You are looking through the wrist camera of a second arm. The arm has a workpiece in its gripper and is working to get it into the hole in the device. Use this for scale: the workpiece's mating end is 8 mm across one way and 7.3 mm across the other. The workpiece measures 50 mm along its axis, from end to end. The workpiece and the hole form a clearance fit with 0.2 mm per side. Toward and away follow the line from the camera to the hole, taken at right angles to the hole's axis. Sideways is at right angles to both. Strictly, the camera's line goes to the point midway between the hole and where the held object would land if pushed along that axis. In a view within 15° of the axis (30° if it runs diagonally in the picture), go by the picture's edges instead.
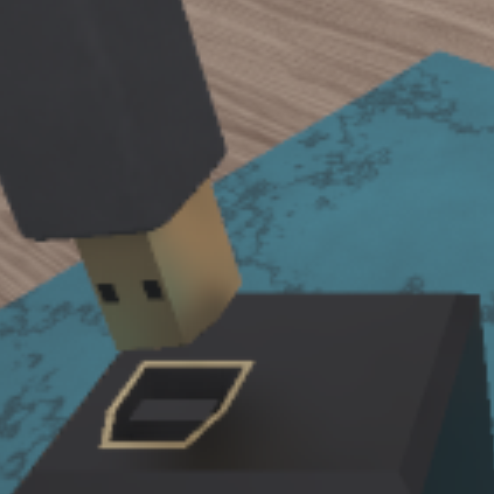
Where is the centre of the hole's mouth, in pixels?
(172, 402)
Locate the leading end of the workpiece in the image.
(175, 318)
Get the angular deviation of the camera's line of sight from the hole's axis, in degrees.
50 degrees
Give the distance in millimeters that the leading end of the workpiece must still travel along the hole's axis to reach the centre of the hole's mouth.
6.1 mm
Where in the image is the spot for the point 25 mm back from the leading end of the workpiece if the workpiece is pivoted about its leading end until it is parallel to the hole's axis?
(106, 45)
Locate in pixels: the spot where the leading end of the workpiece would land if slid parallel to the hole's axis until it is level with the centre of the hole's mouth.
(190, 374)
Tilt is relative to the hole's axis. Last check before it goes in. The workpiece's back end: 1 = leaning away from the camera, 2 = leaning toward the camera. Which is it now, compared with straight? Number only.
1
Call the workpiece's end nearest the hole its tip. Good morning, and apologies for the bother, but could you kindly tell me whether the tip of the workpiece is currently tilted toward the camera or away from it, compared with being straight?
Toward
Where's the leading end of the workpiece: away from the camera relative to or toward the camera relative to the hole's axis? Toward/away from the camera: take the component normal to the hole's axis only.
away
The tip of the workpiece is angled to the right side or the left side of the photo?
It is angled to the right side.
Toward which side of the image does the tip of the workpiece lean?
Right
